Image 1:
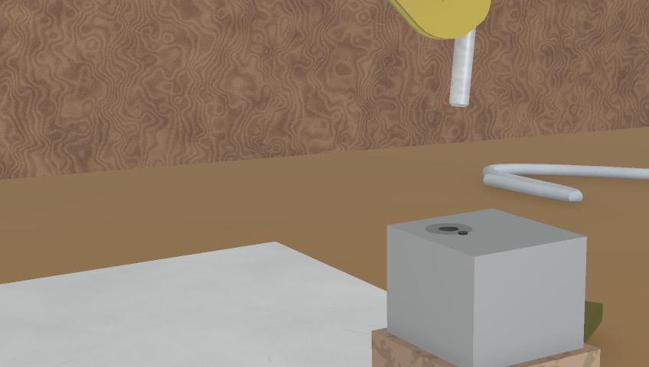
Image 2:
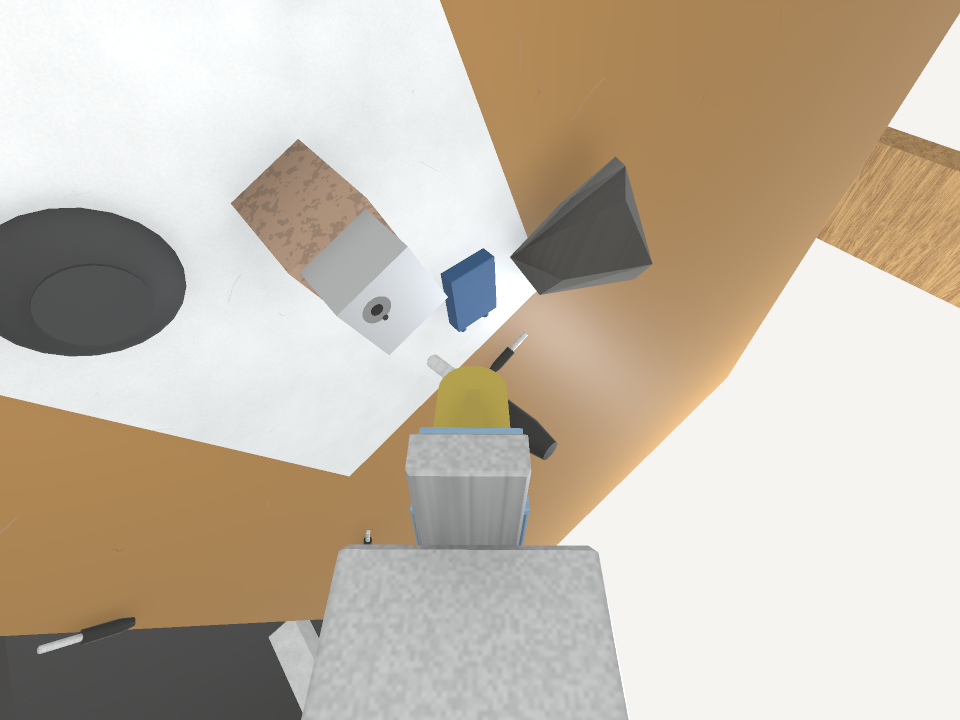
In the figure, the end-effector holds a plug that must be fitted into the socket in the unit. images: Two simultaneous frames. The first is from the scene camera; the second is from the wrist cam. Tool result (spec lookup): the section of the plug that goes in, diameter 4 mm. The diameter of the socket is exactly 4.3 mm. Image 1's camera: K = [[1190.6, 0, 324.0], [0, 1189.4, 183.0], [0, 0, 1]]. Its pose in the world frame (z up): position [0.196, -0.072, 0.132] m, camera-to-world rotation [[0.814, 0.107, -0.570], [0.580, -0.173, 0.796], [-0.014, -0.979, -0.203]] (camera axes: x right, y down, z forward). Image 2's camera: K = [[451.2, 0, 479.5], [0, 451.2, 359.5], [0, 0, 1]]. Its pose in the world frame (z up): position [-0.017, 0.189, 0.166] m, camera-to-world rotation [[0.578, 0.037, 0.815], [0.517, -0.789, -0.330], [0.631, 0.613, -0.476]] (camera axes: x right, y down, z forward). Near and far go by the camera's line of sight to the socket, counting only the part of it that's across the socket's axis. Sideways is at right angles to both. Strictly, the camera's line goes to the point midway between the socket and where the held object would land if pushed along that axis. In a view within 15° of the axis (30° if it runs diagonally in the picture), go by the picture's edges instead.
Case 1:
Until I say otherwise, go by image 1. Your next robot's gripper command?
Swing the plug's tail end 5° to the left and 6° toward the viewer, pivoting on its tip. Move the plug 1.8 mm to the left. Then guide it straight in.
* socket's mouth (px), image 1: [448, 228]
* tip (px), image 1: [458, 106]
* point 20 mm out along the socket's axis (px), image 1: [449, 134]
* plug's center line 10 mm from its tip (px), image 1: [463, 57]
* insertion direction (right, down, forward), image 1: [0.01, 0.98, 0.20]
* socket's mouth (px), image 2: [377, 309]
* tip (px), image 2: [431, 359]
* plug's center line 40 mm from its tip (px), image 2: [542, 445]
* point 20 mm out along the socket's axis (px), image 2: [414, 349]
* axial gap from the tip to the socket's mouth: 25.8 mm
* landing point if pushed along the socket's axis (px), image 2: [382, 308]
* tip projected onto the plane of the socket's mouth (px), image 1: [457, 228]
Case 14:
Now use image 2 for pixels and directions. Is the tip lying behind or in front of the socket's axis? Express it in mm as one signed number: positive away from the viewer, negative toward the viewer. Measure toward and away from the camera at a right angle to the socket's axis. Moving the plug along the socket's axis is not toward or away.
0.9
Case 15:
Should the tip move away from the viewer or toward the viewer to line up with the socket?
toward
